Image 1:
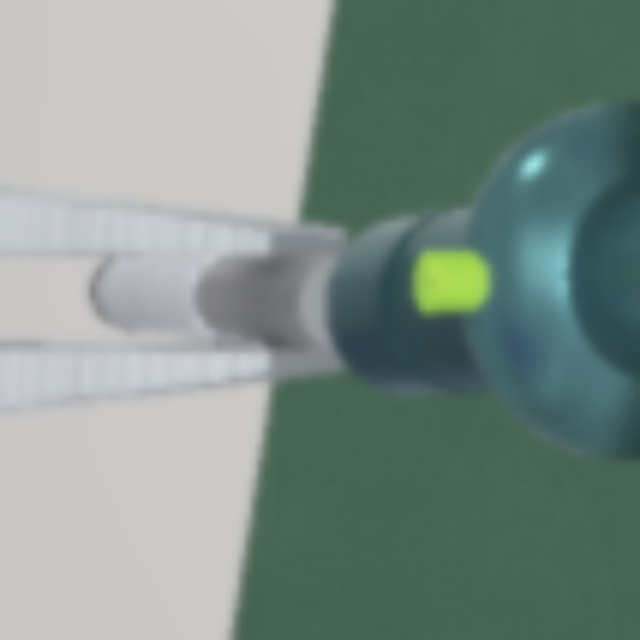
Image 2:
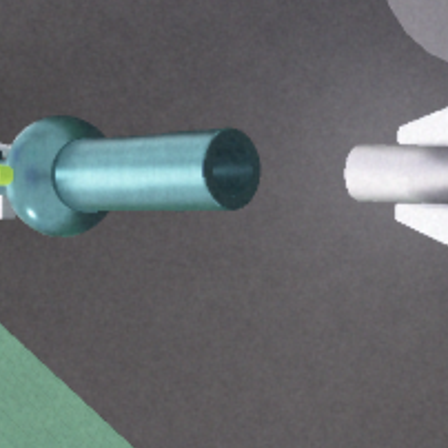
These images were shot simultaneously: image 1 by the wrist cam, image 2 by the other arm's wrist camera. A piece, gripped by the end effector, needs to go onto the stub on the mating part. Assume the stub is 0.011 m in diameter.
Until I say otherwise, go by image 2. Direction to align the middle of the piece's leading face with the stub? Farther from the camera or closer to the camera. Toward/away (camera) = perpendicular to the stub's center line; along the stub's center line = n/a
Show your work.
Image 2: leading end at (233, 169), stub at (360, 172)
Image 1: leading end at (409, 306), stub at (349, 303)
Let g be the gap along the axis, d the offset away from image 2's camera, and s the offset downward in image 2
s ≈ 0.1 mm
In image 2 it looks 26.1 mm out along the axis: 0.85 g - 0.52 d = 26.1
In image 1 it looks 5.7 mm out along the axis: 0.24 g + 0.97 d - 0.07 s = 5.7
Solving: g = 29.8 mm, d = -1.5 mm
So: Farther
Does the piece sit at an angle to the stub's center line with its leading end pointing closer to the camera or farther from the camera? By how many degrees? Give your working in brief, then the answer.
Leading end at (233, 169)
50 mm back along its center line: (71, 175)
If it were straight, that would be at (59, 163)
The difference has a component of 12.2 px farther from the camera
At about 3.58 px/mm, that's 12.2 / 3.58 = 3.4 mm
Its rear end leans asin(3.4 / 50) = 4° that way, so its leading end points closer to the camera
So: Closer, 4 degrees
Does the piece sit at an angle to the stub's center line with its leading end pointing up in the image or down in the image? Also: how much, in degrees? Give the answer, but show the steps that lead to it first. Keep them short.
Leading end at (233, 169)
50 mm back along its center line: (71, 175)
If it were straight, that would be at (59, 163)
The difference has a component of 11.8 px down in the image
At about 4.31 px/mm, that's 11.8 / 4.31 = 2.7 mm
Its rear end leans asin(2.7 / 50) = 3° that way, so its leading end points up in the image
So: Up, 3 degrees
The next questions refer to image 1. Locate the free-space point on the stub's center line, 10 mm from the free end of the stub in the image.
(373, 304)
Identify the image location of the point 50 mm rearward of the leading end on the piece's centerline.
(618, 281)
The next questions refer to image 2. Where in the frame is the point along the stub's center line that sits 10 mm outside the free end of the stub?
(317, 171)
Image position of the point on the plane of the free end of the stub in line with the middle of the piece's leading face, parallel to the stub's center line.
(356, 173)
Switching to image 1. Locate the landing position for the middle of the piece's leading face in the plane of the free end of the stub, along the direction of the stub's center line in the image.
(335, 302)
